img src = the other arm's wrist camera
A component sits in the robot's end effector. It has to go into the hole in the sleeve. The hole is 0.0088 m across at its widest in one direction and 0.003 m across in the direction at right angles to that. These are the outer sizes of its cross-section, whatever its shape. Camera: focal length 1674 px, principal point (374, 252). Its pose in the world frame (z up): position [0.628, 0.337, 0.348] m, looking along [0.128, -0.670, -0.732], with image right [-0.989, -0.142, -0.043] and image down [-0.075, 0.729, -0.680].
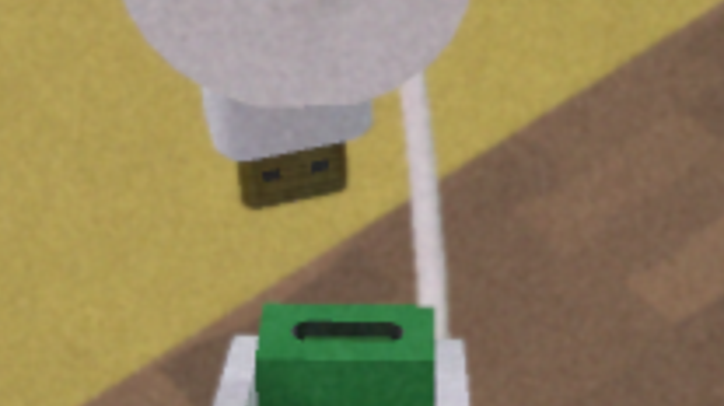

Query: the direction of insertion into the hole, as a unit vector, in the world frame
[0.00, 0.29, -0.96]

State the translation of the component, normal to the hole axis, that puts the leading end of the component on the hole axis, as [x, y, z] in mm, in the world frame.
[-4.1, 0.9, 0.3]

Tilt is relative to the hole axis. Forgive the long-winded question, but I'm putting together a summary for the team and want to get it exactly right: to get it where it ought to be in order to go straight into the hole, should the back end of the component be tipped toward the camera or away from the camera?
Away

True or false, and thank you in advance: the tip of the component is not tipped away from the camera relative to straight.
False

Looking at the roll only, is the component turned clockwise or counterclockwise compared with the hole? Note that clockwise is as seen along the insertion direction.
Counterclockwise

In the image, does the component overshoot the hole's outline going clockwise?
No.

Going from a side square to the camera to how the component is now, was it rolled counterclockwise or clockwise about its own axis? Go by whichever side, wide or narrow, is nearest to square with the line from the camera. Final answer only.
Counterclockwise

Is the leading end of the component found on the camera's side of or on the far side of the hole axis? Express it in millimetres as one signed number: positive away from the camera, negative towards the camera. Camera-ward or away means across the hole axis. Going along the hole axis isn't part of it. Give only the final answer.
1.7

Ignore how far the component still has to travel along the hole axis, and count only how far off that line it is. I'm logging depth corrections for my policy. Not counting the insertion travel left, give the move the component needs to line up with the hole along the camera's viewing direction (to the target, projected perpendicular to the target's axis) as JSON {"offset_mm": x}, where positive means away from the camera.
{"offset_mm": -1.7}

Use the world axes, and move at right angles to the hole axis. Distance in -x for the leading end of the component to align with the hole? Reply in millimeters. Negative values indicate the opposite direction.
4.1
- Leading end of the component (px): (294, 193)
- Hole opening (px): (347, 331)
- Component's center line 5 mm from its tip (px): (290, 142)
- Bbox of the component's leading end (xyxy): [240, 175, 348, 211]
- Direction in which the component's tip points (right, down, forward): [0.03, 0.72, 0.70]
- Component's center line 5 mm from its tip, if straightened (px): (293, 133)
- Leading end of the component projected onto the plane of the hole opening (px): (298, 320)
